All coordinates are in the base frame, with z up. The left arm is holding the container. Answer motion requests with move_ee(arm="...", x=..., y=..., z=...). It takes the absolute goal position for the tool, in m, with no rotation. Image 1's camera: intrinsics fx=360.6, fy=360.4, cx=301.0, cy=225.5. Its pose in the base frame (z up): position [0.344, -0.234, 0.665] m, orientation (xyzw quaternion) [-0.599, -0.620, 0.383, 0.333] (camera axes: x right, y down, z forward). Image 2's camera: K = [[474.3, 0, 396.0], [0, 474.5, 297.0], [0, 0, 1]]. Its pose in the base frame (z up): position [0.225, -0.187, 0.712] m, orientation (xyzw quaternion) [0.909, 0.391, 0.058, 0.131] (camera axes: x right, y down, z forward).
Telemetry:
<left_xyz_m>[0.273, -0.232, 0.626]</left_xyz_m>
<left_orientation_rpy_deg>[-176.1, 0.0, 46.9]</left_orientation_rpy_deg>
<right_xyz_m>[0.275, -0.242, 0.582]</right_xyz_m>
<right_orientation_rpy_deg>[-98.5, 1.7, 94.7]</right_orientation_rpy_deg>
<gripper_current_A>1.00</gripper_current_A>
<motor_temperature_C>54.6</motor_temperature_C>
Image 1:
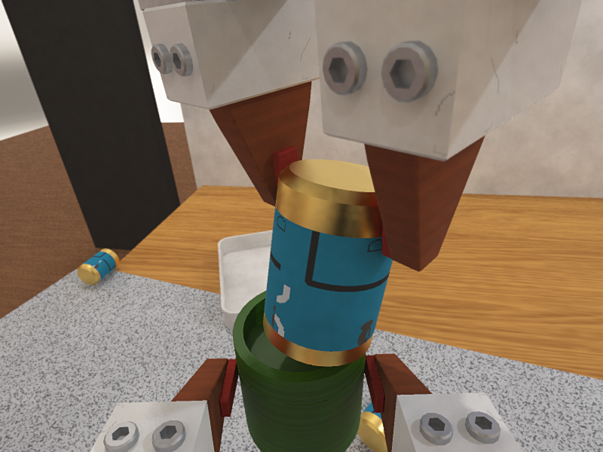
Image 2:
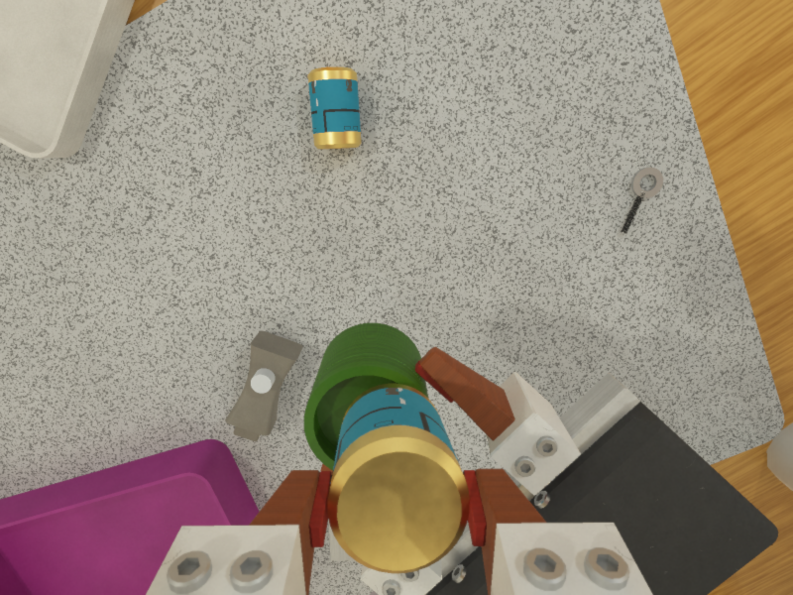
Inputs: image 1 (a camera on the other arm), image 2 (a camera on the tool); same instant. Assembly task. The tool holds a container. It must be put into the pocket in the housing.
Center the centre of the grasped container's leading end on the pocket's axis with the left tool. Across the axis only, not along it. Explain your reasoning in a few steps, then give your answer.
Now at [0.273, -0.232, 0.626]
Move by [-0.005, -0.005, 0.000]
x: 0.273 - 0.005 = 0.268
y: -0.232 - 0.005 = -0.237
z: 0.626 + 0.000 = 0.626
So: move_ee(arm="left", x=0.268, y=-0.237, z=0.626)
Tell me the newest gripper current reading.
1.00 A
